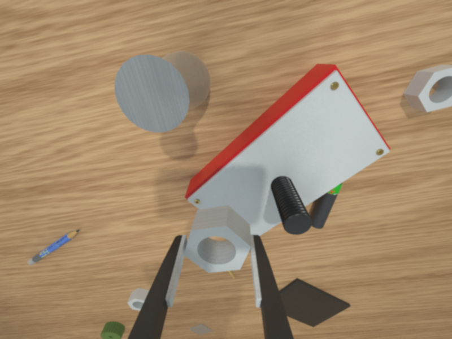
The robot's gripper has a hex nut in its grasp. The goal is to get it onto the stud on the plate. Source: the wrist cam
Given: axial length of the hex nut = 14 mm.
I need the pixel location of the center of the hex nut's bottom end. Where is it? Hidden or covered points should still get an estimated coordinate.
(219, 228)
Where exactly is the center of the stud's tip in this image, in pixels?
(297, 225)
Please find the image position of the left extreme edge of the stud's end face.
(284, 227)
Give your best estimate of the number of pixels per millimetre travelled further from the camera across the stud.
1.3
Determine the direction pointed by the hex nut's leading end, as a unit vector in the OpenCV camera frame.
[0.07, -0.45, 0.89]
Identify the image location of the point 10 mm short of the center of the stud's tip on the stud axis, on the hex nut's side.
(303, 239)
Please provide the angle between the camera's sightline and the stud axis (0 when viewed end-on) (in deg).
47
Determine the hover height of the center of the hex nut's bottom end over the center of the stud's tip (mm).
11.5
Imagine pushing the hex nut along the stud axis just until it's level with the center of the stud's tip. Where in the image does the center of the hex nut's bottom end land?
(220, 212)
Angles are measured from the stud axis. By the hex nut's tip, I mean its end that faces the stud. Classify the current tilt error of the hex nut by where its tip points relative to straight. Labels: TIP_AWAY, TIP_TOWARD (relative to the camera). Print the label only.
TIP_AWAY
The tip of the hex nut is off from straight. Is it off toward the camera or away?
away
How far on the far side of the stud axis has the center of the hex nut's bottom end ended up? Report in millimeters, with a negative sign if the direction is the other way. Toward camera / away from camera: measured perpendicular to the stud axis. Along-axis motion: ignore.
-17.6
